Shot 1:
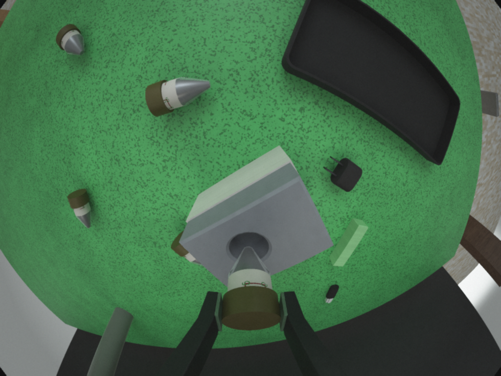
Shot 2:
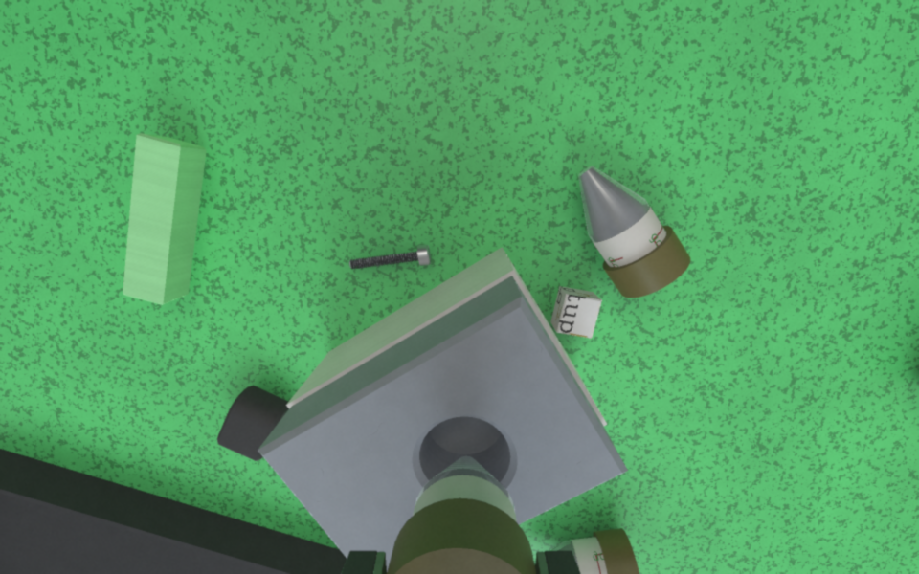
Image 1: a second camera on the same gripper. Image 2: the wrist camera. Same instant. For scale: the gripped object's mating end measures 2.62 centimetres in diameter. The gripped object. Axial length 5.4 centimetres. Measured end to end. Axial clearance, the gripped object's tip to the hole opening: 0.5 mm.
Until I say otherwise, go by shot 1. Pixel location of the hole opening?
(249, 250)

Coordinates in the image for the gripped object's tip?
(248, 249)

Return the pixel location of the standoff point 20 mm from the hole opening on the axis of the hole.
(249, 270)

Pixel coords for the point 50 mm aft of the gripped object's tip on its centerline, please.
(251, 315)

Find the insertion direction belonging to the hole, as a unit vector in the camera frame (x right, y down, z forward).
[-0.02, -0.41, 0.91]

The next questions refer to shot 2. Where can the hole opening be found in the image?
(464, 461)

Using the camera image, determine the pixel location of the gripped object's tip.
(466, 465)

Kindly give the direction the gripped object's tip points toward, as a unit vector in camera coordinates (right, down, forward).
[0.04, -0.14, 0.99]

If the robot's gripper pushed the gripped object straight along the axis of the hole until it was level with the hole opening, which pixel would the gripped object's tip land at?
(466, 464)

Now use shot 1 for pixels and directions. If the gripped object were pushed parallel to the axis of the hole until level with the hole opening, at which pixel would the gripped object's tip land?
(248, 248)

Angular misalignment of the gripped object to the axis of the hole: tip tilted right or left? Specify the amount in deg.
left, 1 deg

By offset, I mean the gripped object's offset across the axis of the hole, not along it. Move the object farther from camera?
Yes

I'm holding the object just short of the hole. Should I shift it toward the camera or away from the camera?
I should shift it away from the camera.

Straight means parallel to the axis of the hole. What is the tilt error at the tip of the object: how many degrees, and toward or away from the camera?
6° toward the camera

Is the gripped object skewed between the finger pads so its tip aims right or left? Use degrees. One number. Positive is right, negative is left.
-2

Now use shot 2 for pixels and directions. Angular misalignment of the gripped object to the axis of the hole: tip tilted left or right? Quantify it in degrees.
right, 1 deg

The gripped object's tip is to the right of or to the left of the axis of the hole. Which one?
right

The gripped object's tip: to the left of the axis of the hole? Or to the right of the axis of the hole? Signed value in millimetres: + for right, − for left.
0.6
